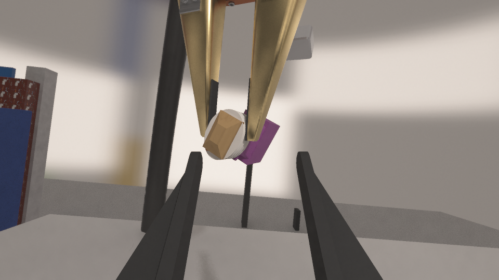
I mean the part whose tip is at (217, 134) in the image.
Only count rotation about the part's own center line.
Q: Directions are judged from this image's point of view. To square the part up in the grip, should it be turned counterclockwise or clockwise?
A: counterclockwise
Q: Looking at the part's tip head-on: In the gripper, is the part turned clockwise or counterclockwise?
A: clockwise
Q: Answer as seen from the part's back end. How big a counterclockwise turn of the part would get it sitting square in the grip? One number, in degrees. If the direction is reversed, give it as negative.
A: -25
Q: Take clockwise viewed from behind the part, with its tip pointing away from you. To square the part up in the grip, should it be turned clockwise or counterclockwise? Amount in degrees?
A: clockwise, 25°
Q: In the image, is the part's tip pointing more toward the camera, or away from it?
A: toward
